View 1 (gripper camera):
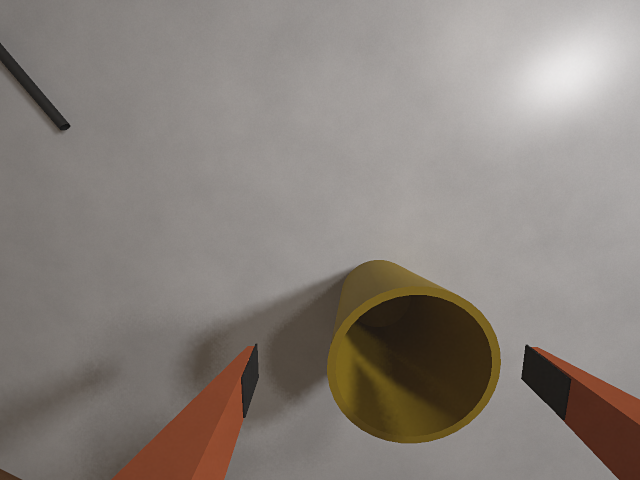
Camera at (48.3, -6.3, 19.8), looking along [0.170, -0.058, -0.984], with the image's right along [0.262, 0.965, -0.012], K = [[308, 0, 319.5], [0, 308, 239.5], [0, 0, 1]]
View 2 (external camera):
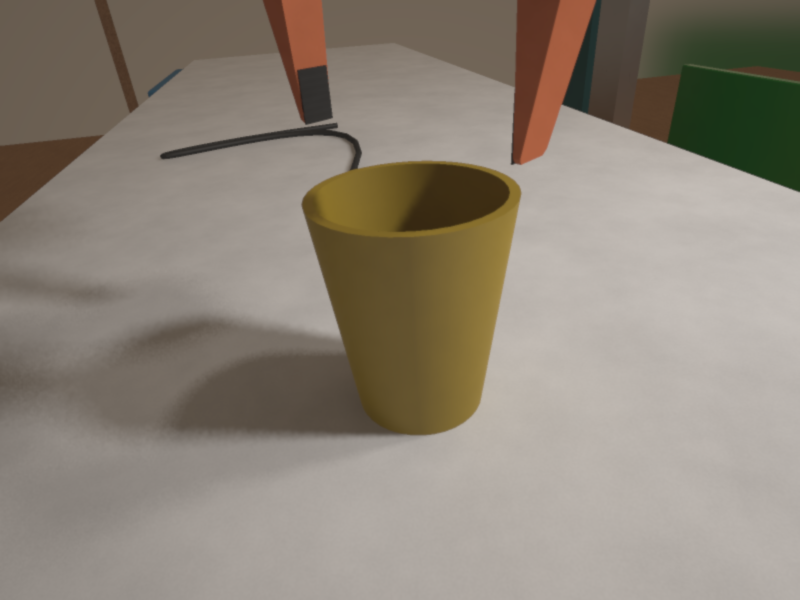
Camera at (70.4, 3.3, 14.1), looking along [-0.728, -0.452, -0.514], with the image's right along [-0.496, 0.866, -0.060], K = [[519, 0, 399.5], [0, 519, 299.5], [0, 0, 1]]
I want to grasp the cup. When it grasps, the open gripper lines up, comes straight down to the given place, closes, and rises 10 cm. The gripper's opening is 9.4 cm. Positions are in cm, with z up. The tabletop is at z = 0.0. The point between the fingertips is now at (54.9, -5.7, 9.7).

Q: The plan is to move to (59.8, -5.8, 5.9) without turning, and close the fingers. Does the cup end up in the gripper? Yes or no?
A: No

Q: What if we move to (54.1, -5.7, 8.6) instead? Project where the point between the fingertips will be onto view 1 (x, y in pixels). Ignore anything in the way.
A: (379, 326)

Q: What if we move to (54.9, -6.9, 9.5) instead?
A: (356, 365)

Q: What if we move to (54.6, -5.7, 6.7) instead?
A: (374, 317)

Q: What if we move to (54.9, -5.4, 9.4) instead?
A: (396, 354)

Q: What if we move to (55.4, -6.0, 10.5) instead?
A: (387, 388)

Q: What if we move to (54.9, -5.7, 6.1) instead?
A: (373, 317)

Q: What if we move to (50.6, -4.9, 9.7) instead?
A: (382, 239)

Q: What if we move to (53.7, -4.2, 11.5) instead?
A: (444, 348)
